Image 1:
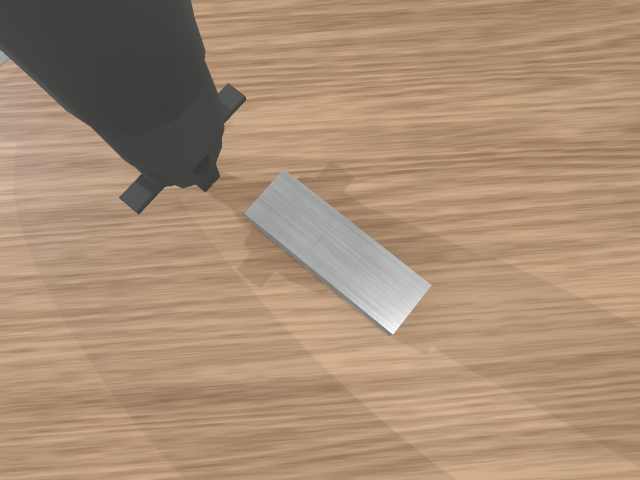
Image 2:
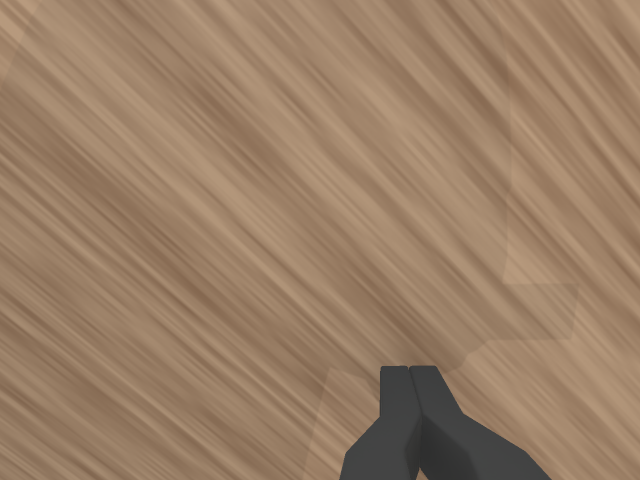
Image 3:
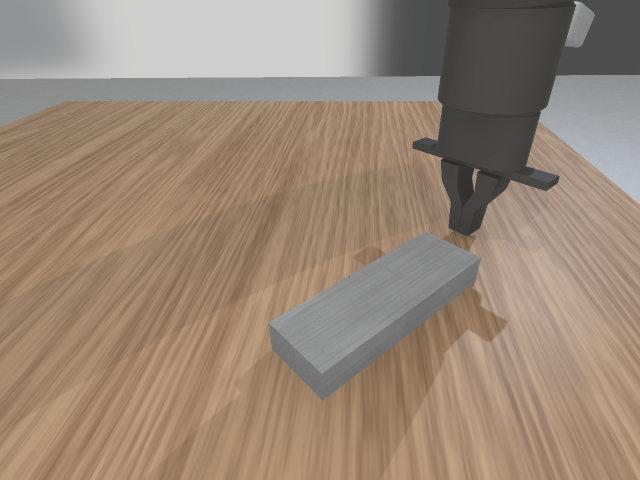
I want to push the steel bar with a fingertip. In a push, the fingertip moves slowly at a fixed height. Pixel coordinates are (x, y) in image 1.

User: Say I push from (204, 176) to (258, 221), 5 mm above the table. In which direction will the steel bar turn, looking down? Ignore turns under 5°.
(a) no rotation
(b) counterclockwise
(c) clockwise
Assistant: a
